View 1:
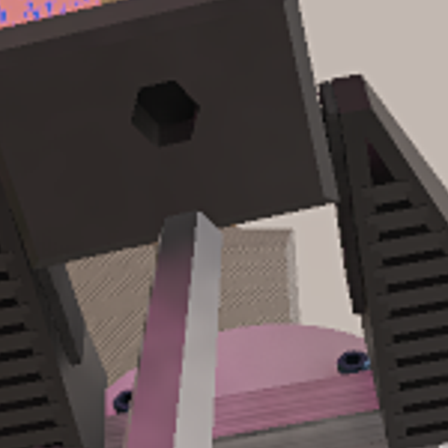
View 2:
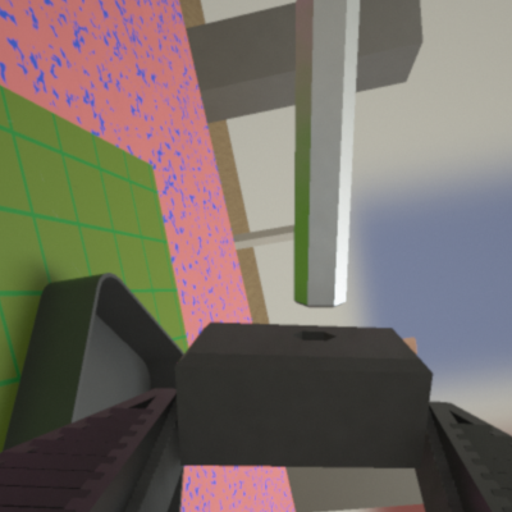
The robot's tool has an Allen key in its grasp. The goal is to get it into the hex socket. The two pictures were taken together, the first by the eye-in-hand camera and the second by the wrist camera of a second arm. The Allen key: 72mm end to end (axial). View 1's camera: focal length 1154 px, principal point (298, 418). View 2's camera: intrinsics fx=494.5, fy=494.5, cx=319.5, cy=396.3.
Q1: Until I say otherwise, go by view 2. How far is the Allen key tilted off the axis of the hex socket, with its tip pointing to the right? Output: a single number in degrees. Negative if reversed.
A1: 1
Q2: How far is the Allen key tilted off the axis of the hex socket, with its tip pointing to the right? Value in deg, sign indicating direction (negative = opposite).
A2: 1
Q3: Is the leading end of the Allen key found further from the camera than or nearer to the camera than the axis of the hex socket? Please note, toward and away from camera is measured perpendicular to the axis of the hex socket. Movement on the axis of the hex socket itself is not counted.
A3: nearer
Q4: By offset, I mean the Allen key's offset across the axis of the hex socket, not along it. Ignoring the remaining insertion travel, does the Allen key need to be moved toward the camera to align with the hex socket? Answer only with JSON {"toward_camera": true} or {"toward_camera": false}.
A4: {"toward_camera": false}
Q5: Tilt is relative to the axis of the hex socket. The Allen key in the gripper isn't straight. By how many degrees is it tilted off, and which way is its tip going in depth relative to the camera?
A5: 2°, tip away from the camera
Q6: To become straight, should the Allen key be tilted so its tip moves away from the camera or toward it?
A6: It should be tilted so its tip moves toward the camera.
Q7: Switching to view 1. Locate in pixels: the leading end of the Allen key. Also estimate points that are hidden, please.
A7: (189, 239)
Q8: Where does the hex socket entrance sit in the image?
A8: (165, 114)
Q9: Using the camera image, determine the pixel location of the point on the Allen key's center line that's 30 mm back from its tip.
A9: (173, 387)
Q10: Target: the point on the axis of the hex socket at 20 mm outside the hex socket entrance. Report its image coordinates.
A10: (153, 174)
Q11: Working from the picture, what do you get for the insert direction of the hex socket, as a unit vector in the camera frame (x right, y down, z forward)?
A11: [-0.05, -0.49, 0.87]
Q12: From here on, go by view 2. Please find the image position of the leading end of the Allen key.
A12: (319, 303)
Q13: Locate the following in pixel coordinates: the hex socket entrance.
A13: (314, 335)
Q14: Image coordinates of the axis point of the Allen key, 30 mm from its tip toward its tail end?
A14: (327, 29)
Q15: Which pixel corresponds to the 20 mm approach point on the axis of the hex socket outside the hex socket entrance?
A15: (319, 199)
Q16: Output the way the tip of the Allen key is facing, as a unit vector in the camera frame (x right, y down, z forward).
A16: [-0.03, 0.93, 0.38]
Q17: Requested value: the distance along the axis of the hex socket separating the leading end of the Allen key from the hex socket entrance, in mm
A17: 6.9 mm
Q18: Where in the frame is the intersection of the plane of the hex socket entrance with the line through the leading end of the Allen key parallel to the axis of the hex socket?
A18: (317, 354)
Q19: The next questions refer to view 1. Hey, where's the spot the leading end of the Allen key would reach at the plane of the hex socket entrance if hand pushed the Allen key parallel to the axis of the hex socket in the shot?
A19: (191, 216)
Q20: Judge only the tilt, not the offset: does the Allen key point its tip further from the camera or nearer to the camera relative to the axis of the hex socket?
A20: nearer
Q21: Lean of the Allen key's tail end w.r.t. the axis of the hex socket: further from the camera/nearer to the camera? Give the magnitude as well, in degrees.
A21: further, 2°
